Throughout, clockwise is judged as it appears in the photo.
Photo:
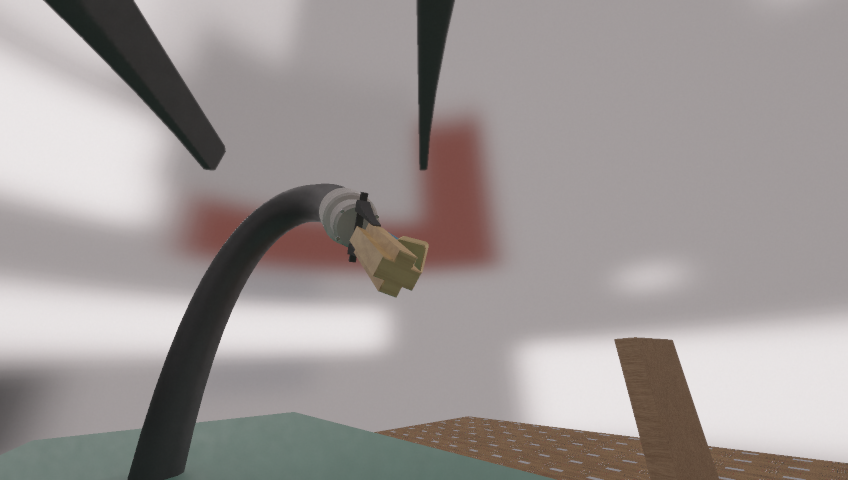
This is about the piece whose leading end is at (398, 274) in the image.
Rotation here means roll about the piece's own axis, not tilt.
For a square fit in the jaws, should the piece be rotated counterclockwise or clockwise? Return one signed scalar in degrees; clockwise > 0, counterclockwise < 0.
-17
